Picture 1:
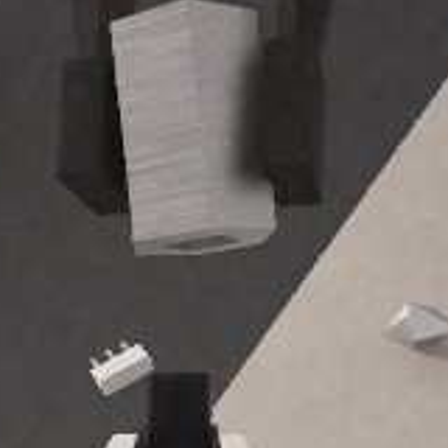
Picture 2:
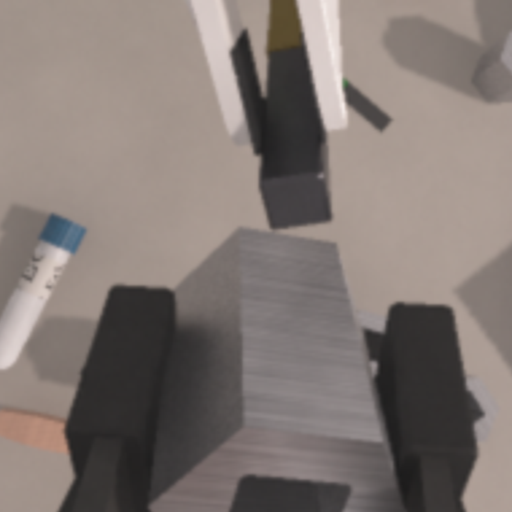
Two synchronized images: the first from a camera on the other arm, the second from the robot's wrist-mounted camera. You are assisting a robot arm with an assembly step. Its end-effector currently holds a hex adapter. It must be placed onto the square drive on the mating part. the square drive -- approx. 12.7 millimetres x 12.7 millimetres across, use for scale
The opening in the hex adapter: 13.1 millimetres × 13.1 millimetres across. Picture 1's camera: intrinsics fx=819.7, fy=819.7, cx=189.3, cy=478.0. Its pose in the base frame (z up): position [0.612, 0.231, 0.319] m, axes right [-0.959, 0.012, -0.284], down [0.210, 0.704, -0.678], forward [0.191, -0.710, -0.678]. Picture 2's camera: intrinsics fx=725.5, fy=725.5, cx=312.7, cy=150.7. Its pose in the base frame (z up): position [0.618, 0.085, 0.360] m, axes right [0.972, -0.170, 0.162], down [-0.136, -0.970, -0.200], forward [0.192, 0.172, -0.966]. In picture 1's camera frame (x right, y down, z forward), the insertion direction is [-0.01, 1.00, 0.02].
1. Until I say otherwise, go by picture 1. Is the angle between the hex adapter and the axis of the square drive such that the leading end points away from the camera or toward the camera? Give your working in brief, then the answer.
Leading end at (202, 243)
30 mm back along its center line: (186, 85)
If it were straight, that would be at (203, 91)
The difference has a component of 7.9 px toward the camera
At about 2.34 px/mm, that's 7.9 / 2.34 = 3.4 mm
Its rear end leans asin(3.4 / 30) = 7° that way, so its leading end points away from the camera
Final answer: away

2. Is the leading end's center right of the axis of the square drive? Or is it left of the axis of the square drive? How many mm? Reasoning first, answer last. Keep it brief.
Leading end at (202, 243), square drive at (180, 374)
Gap along the axis ≈ 25.9 mm
Pushed straight on, it lands at (201, 374)
Its miss has a component of 20.8 px right
Scale that way ≈ 4.99 px/mm
Offset = 20.8 / 4.99 = 4.2 mm
Final answer: right, 4.2 mm

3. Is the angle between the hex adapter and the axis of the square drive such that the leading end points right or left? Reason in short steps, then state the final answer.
Leading end at (202, 243)
30 mm back along its center line: (186, 85)
If it were straight, that would be at (203, 91)
The difference has a component of 16.8 px left
At about 5.1 px/mm, that's 16.8 / 5.1 = 3.3 mm
Its rear end leans asin(3.3 / 30) = 6° that way, so its leading end points right
Final answer: right

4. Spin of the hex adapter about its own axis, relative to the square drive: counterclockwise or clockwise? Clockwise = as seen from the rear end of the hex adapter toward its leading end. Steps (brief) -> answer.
Across its leading end, its midline runs from (139, 255) to (271, 231)
Matched to the square drive, that would run from (129, 251) to (275, 235)
So it's rolled about 25° clockwise
Final answer: clockwise
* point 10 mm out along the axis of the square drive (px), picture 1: (181, 325)
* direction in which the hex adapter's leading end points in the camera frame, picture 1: [0.10, 0.99, 0.13]
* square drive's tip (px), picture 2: (295, 205)
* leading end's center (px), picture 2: (268, 302)
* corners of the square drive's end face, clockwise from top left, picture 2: (263, 187), (318, 179), (327, 222), (274, 229)
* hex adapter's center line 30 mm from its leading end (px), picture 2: (279, 451)
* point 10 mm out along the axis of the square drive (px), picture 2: (295, 239)
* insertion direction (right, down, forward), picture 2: [-0.02, -0.56, 0.83]
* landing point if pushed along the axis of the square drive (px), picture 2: (273, 203)
